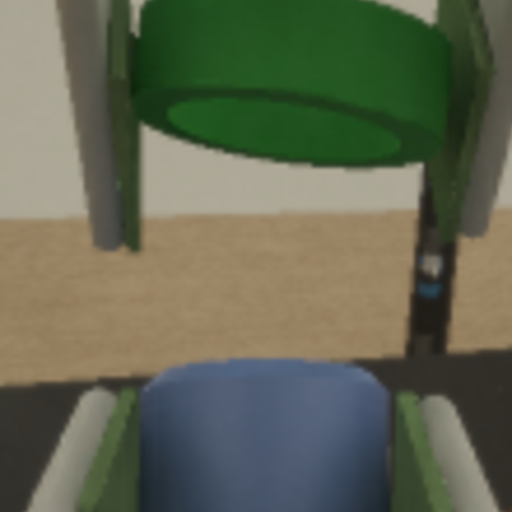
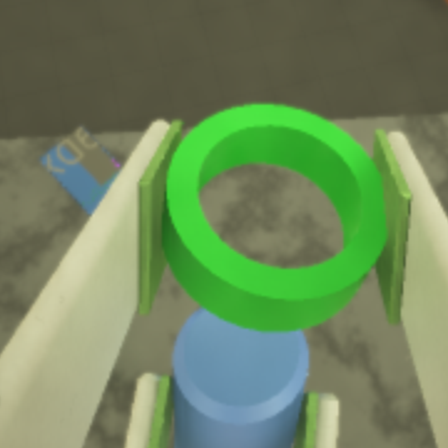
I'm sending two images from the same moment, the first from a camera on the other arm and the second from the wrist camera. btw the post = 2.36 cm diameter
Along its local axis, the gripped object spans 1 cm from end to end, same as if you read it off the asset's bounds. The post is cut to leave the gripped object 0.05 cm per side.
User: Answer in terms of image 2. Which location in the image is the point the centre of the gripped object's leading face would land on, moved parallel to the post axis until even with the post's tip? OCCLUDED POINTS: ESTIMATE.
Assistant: [257, 325]
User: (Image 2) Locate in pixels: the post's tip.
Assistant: [242, 348]
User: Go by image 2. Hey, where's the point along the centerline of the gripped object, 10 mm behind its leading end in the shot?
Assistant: [281, 190]
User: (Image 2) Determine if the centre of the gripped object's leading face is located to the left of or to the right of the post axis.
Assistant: Right
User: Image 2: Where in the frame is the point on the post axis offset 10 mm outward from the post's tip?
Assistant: [245, 314]
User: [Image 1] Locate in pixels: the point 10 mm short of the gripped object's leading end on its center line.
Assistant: [296, 39]
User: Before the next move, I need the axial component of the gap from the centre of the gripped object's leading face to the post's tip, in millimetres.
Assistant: 26
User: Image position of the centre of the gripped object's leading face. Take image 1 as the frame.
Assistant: [283, 132]
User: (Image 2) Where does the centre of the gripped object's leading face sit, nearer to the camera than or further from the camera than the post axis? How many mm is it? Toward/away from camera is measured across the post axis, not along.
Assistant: 5 mm further
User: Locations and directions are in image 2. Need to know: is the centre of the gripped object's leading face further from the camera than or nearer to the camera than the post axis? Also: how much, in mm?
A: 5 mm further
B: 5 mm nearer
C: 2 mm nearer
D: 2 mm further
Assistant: A
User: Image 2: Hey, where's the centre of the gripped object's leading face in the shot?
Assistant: [267, 227]
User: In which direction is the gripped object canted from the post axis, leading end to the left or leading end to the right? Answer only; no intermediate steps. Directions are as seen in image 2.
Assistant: Left
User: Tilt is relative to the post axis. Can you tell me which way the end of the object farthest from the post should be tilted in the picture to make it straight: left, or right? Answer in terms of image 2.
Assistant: Left
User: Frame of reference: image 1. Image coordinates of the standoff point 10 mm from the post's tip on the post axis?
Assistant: [263, 274]
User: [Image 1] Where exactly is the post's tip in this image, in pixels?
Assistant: [263, 376]
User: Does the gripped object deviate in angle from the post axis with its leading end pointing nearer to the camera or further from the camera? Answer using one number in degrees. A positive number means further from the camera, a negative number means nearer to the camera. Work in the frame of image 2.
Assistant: 8
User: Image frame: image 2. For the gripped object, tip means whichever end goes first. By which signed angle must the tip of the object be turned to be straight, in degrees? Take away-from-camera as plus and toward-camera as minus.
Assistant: -8°
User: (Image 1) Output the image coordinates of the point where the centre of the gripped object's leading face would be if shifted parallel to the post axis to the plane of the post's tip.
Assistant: [285, 383]
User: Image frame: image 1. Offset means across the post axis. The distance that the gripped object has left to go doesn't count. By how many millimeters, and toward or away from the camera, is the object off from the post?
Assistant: 5 mm away from the camera.
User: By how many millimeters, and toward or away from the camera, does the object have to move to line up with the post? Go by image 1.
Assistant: 5 mm toward the camera.
